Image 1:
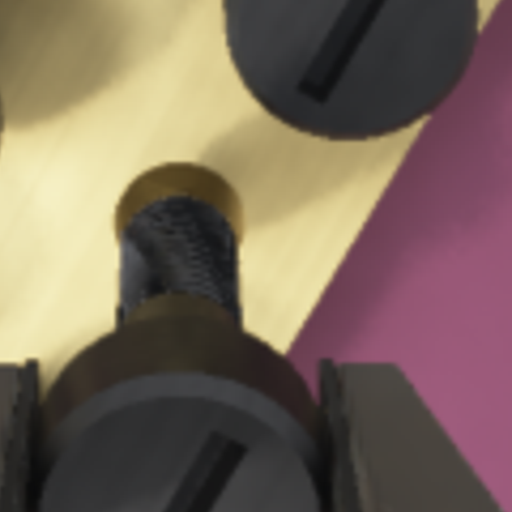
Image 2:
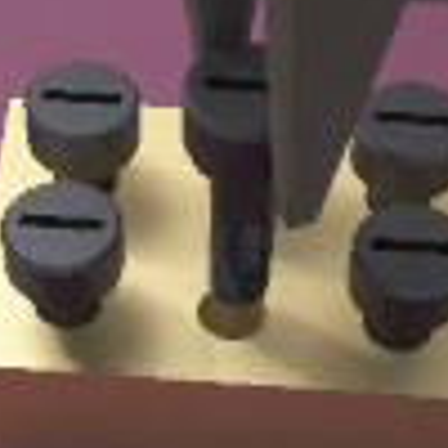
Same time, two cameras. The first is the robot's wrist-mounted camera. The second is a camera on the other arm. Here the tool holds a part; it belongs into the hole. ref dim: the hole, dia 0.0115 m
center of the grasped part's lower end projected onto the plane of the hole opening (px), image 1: (179, 216)
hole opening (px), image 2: (232, 312)
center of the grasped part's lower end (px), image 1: (179, 247)
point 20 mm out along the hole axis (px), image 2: (237, 230)
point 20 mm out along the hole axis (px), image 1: (179, 324)
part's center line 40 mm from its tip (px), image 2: (251, 97)
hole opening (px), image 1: (179, 224)
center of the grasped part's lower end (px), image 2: (238, 284)
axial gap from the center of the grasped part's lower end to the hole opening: 6.8 mm
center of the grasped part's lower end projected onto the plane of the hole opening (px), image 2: (236, 310)
